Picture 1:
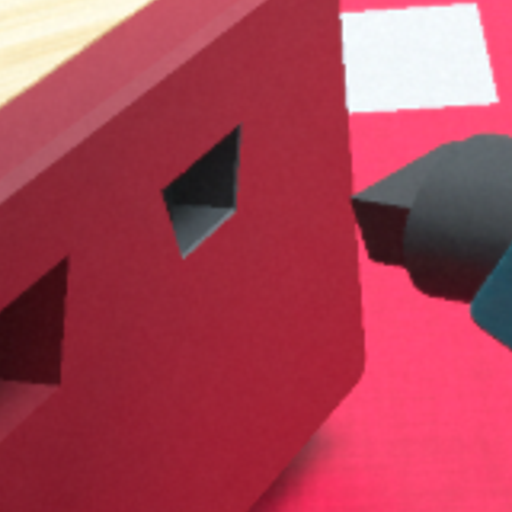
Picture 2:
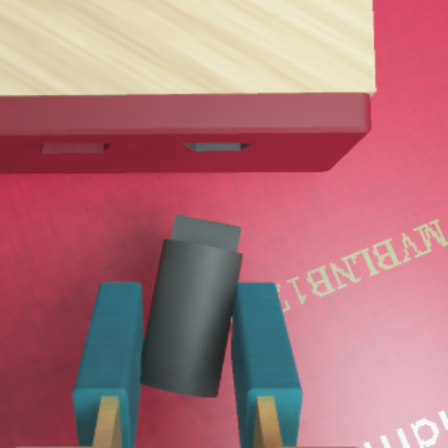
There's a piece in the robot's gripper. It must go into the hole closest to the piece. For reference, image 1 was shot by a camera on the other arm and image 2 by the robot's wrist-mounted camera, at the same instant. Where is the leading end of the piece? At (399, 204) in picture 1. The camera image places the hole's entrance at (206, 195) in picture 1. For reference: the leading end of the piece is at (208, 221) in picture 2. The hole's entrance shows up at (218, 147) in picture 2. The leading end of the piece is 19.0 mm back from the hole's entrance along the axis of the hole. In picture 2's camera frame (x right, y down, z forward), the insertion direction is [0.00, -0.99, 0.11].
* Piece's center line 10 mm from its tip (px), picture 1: (505, 221)
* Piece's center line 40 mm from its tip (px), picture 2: (177, 386)
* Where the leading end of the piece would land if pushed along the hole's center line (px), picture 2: (207, 145)
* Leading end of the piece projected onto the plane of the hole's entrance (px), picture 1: (192, 187)
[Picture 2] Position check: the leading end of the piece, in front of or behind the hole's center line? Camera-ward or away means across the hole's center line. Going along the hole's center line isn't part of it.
In front
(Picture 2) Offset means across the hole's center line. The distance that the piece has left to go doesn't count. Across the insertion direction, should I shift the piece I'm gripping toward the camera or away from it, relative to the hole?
I should shift it away from the camera.
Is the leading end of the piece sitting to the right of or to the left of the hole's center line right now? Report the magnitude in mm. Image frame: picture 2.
Left, 2.6 mm
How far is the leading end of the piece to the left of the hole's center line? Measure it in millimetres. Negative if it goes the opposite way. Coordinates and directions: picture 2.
2.6
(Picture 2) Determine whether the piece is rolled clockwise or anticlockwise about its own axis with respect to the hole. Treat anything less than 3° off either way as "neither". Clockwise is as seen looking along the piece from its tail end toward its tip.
neither
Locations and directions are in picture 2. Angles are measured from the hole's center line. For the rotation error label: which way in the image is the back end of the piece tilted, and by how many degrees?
Left, 11°
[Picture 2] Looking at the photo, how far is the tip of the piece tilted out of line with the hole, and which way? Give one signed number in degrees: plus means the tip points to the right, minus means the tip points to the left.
11°
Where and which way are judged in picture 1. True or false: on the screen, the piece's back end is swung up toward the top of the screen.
False
